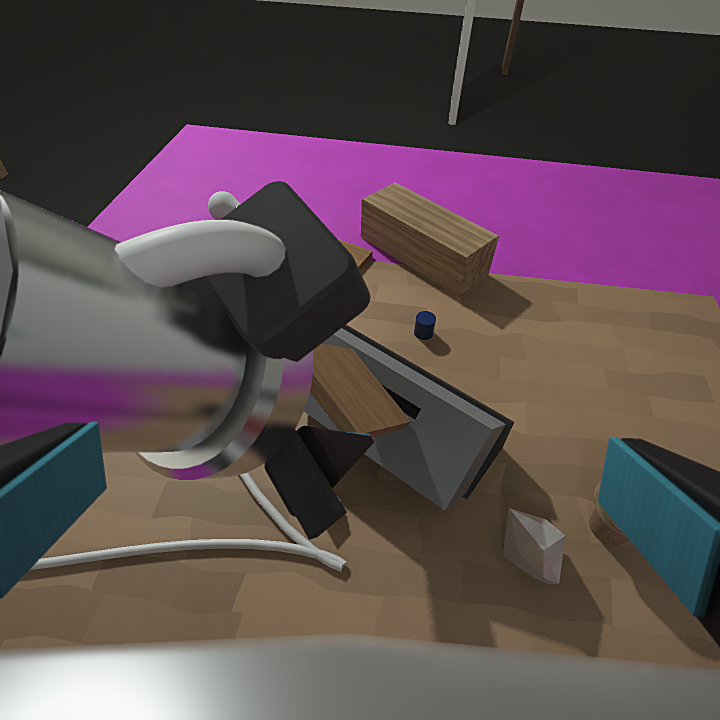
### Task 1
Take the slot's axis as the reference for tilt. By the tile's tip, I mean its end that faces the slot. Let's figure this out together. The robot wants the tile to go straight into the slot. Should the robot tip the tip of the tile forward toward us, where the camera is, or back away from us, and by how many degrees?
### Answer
Forward toward us, 2 degrees.
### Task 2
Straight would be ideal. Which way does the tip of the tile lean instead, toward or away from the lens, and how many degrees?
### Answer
Away from the lens, 2°
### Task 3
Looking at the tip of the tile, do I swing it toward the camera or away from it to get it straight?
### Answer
Toward
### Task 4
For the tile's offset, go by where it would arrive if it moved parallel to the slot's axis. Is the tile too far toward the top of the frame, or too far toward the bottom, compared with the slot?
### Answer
Too far toward the top
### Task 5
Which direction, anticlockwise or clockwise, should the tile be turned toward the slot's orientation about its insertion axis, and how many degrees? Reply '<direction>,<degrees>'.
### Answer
anticlockwise,20
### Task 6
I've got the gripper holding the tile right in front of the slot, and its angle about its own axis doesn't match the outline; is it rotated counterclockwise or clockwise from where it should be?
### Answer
It's rotated 20° clockwise from where it should be.
